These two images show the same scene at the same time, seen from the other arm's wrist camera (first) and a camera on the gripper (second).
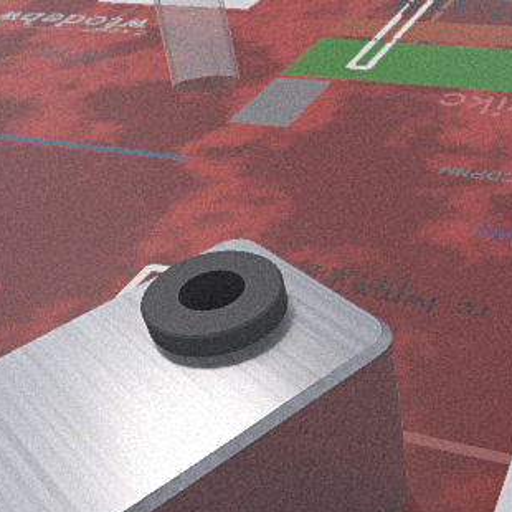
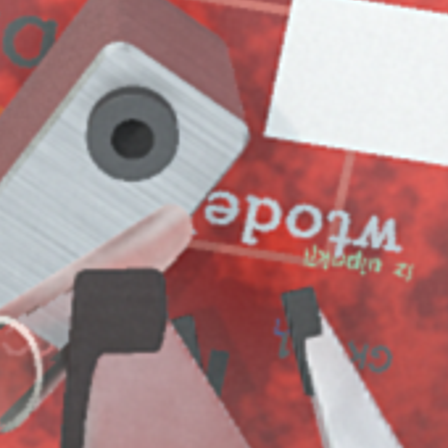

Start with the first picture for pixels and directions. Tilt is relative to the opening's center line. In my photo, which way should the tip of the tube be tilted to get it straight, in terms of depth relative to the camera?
Away from the camera

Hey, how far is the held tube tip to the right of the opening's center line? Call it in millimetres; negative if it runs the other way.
+8

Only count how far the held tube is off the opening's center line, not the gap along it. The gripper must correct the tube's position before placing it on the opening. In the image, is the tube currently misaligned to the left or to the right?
To the right

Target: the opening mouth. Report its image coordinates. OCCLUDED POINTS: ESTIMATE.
[211, 289]

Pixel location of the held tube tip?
[207, 85]

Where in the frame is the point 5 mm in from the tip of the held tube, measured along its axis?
[199, 47]

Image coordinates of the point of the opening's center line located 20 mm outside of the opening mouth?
[177, 184]

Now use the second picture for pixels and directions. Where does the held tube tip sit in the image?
[171, 228]

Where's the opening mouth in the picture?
[132, 139]

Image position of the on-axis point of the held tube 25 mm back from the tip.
[152, 243]

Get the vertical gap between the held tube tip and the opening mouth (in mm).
34

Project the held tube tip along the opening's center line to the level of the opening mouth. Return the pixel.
[163, 132]

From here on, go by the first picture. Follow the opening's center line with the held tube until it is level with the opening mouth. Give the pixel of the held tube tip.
[259, 285]

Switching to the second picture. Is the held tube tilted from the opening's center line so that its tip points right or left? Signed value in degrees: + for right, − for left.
+10

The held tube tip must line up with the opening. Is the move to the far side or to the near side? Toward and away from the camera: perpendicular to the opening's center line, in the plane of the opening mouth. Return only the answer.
Far side
